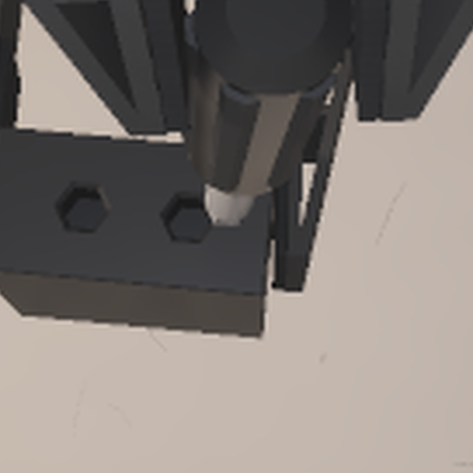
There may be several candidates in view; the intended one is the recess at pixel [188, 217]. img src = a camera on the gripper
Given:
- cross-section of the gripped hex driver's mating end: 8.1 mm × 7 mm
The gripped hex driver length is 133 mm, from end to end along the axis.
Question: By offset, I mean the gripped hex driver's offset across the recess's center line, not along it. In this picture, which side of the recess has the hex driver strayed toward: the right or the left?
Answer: It has strayed toward the right.
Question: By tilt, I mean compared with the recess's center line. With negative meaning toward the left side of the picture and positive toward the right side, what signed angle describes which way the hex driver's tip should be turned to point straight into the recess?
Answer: +3.0°
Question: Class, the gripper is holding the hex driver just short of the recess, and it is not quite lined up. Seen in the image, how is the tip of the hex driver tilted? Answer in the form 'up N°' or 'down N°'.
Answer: up 4.5°
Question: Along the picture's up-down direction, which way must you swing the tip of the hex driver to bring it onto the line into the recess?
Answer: Downward
